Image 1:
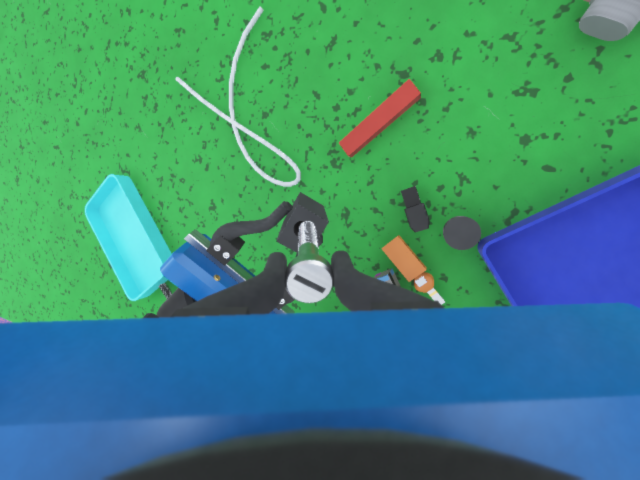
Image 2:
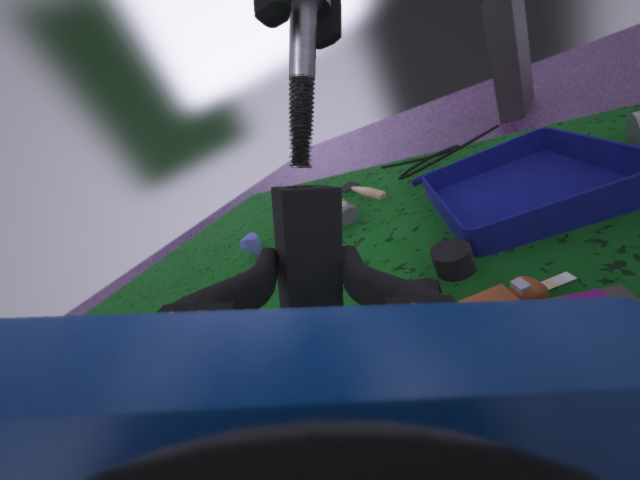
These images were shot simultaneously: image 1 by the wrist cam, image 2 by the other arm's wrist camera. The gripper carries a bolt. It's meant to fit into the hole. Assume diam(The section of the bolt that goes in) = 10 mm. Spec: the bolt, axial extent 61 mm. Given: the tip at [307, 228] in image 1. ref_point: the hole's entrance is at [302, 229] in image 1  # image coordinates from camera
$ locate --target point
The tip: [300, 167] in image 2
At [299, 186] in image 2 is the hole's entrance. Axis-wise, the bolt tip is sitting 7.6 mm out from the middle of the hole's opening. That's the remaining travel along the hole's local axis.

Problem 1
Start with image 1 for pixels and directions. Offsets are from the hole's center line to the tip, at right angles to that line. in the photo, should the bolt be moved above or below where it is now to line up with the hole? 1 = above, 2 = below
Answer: 2
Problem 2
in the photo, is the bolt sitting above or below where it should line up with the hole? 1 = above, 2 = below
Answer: 1
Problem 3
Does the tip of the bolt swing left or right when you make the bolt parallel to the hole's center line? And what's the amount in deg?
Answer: Right, 1°
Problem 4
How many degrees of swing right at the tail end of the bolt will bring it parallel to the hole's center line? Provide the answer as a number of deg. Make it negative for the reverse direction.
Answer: -1
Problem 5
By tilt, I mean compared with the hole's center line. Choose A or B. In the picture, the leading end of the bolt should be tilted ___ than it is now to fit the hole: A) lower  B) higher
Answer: A
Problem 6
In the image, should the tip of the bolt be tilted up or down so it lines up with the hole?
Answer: down
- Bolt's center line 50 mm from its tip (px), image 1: [309, 270]
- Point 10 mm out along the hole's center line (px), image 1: [301, 233]
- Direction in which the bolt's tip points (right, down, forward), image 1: [-0.06, -0.38, 0.92]
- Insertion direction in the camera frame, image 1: [-0.05, -0.30, 0.95]
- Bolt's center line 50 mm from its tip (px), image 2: [303, 20]
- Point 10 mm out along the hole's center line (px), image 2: [298, 160]
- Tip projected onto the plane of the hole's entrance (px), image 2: [301, 186]
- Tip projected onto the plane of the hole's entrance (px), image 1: [307, 225]
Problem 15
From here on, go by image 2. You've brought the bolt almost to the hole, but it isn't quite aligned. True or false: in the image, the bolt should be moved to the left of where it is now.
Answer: True
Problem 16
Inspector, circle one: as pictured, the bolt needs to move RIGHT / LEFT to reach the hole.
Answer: Left
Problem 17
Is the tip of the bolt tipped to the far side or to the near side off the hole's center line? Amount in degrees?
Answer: Far side, 3°
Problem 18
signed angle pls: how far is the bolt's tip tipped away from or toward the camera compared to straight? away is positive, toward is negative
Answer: +3°
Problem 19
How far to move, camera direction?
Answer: 4.0 mm toward the camera.
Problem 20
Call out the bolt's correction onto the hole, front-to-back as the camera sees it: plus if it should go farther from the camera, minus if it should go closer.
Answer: -4.0 mm
